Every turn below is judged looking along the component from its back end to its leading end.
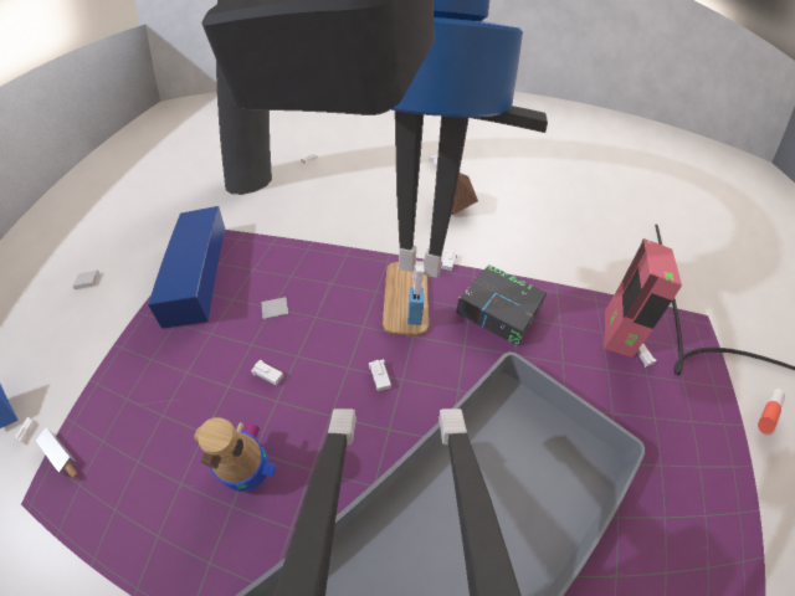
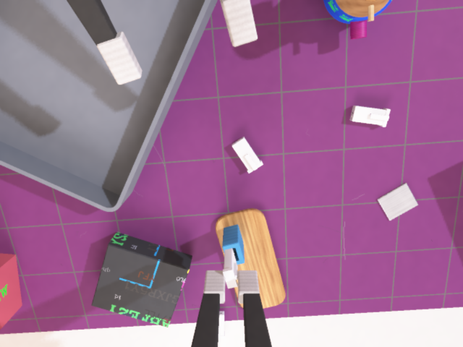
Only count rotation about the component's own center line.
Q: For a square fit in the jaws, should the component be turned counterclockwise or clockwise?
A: clockwise
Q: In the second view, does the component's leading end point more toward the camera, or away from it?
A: away
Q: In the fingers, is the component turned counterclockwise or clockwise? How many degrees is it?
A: 15° counterclockwise
